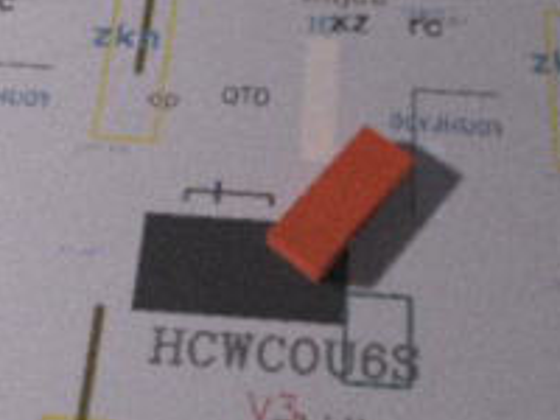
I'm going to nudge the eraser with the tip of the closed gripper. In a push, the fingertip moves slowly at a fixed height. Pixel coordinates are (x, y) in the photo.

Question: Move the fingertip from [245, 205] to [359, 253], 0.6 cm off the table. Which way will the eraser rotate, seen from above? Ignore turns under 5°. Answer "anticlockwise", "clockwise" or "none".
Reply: anticlockwise
